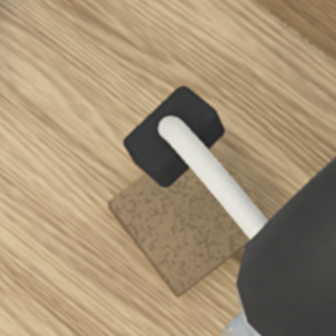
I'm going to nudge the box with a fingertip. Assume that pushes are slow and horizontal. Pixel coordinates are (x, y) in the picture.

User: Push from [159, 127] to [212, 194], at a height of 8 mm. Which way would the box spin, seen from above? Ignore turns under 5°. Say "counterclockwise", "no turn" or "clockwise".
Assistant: clockwise
